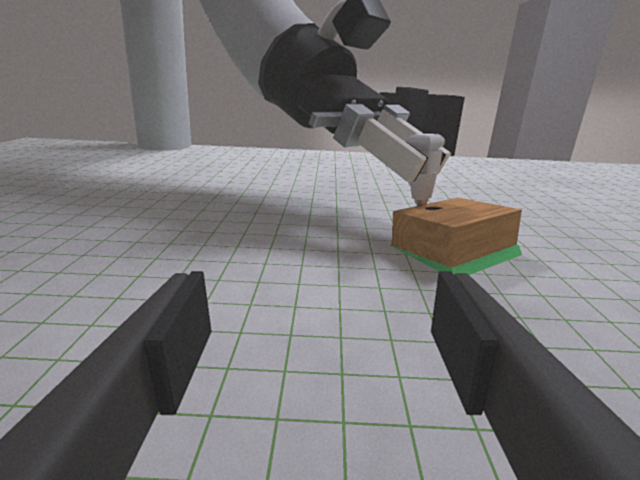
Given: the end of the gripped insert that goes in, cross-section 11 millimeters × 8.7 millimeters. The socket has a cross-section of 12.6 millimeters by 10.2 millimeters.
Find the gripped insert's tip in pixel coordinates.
(421, 205)
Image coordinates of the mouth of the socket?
(434, 208)
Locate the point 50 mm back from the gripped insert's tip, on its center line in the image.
(425, 135)
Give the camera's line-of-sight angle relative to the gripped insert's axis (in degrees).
77 degrees
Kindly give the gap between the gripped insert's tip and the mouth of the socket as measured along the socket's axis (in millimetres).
0.2 mm
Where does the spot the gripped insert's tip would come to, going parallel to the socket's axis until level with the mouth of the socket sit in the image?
(421, 205)
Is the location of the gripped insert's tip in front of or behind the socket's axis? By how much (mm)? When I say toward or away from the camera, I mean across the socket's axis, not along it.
Can't tell exactly from this view: probably between 2.0 mm in front and 12.0 mm behind. A closer look or another angle would help.
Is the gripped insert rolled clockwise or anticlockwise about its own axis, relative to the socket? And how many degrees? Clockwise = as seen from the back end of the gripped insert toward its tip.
Unclear from this view: probably between 4 degrees anticlockwise and 35 degrees anticlockwise. A closer look or another angle would help.
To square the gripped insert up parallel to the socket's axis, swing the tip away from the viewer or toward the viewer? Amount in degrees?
0 degrees
